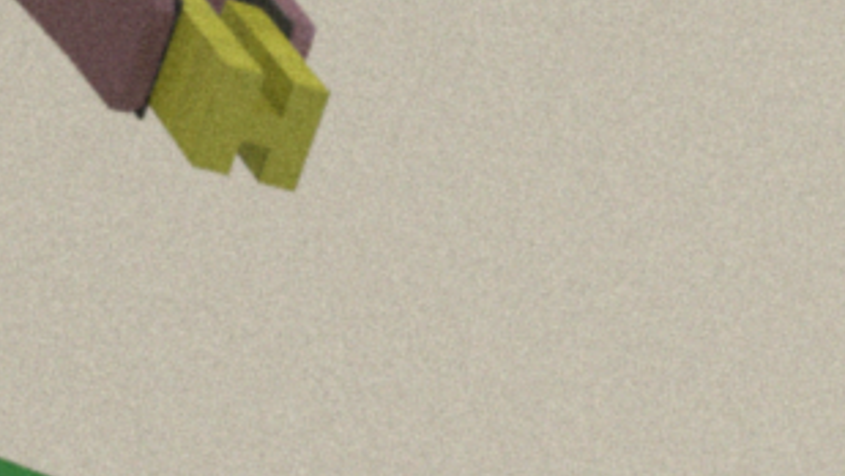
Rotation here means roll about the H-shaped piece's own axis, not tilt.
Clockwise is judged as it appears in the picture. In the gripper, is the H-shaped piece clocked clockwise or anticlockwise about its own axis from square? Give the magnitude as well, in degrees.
2° clockwise

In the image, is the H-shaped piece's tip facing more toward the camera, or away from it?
Toward
